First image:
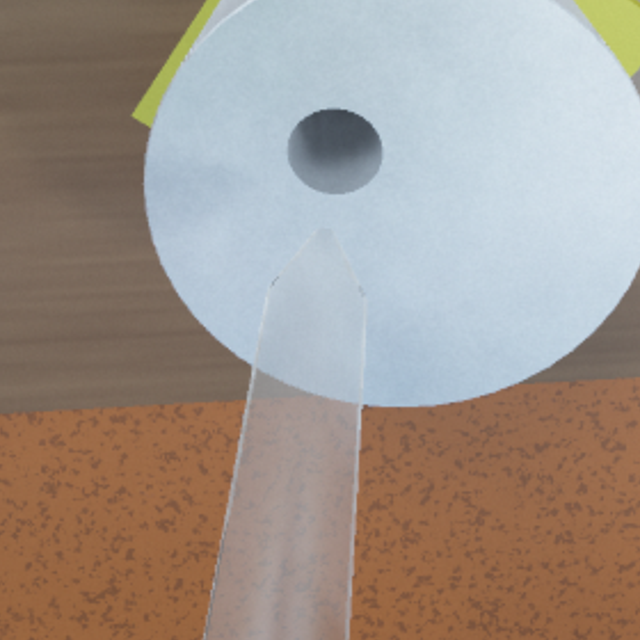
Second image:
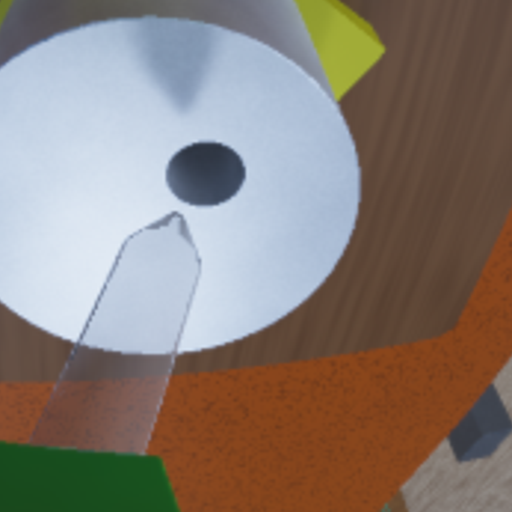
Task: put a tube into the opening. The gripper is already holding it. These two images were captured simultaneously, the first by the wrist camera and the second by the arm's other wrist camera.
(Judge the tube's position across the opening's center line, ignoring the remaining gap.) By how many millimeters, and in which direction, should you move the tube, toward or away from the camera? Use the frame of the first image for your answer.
5.7 mm toward the camera

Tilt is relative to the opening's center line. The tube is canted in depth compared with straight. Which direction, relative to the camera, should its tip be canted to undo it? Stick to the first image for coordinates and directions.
Away from the camera
